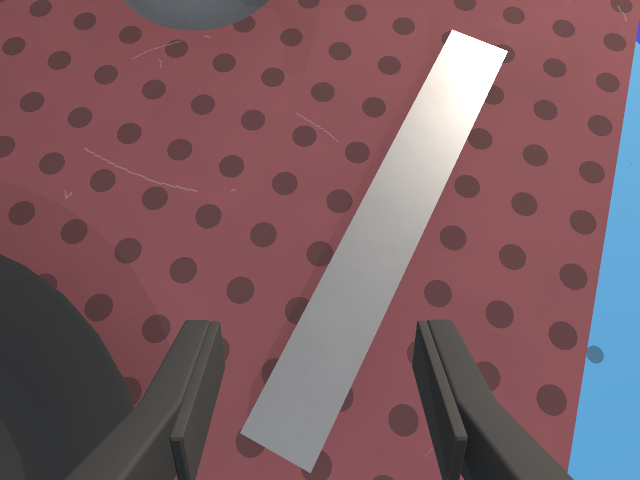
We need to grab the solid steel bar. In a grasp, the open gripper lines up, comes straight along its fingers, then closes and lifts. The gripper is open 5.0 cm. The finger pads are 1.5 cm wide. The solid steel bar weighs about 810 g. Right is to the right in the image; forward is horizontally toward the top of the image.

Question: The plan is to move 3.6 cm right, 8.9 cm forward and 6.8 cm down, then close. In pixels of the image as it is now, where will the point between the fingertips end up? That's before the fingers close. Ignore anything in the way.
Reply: [397, 165]

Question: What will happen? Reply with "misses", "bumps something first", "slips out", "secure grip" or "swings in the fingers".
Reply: misses

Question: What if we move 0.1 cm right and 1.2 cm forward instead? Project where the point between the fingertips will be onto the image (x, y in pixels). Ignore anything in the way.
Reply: [323, 299]

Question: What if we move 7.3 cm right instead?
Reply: [596, 343]

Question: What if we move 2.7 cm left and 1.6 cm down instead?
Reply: [226, 349]

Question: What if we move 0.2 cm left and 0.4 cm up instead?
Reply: [309, 341]

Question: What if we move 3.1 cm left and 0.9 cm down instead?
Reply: [208, 347]

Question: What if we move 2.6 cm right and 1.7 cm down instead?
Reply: [406, 350]
